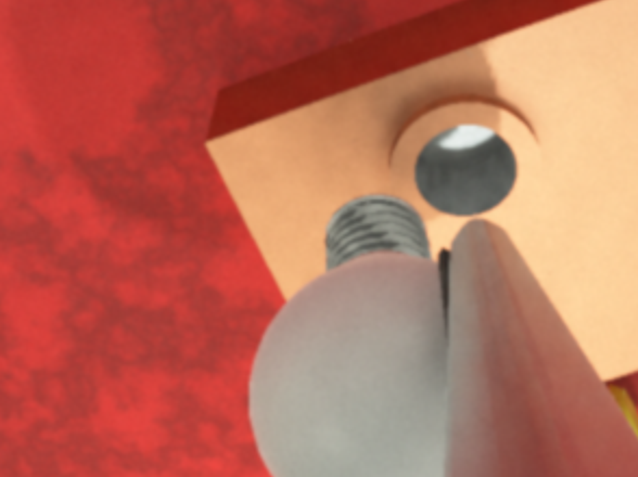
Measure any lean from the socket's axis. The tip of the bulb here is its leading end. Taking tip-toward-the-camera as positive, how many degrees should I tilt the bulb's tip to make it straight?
-3 degrees
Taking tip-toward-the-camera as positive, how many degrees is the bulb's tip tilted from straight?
3 degrees
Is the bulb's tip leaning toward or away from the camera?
It's leaning toward the camera.
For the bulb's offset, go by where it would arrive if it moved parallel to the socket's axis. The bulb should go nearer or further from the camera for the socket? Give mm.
Nearer, 3 mm.
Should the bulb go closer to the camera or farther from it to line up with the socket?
Closer
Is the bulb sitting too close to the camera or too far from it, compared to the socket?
Too far
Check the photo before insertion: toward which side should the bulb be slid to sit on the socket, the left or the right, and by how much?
The right, 16 mm
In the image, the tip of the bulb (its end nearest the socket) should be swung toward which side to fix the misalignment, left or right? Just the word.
right
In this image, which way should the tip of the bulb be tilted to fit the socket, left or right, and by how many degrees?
Right, 2 degrees
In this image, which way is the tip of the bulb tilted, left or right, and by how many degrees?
Left, 2 degrees
